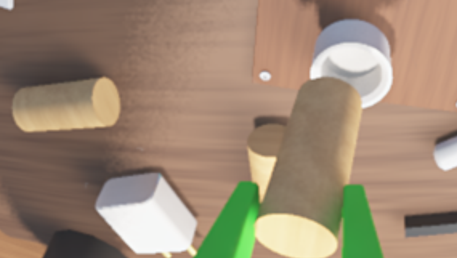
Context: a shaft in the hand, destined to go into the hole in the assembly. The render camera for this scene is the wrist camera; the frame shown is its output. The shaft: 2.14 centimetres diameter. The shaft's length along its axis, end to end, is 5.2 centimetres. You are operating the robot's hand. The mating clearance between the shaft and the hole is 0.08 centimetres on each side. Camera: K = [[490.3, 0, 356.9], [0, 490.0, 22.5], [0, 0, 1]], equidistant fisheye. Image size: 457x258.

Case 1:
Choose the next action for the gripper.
Tilt the shaft's tail end 7 degrees right and 5 degrees towards the camera, pivoting on its leading end. Move the shaft 6.9 mm right and 4.4 mm away from the camera. Then slide it straight in.

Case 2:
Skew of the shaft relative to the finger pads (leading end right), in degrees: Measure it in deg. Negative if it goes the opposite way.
8

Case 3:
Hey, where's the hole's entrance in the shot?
(351, 77)

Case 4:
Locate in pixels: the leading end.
(329, 101)

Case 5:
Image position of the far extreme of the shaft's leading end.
(329, 124)

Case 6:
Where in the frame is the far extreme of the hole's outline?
(349, 102)

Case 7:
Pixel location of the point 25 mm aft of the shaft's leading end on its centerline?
(314, 160)

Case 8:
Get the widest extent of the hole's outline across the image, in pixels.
63

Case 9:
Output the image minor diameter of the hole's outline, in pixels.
51

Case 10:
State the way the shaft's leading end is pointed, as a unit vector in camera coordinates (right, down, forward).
[0.13, -0.55, 0.82]

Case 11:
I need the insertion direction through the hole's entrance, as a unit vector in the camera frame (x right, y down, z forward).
[0.01, -0.49, 0.87]

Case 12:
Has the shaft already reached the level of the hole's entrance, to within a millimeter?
No

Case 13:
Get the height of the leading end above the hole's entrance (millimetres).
20.1

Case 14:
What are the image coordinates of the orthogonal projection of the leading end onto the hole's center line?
(350, 113)

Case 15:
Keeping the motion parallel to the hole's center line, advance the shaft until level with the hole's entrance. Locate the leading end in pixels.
(332, 66)
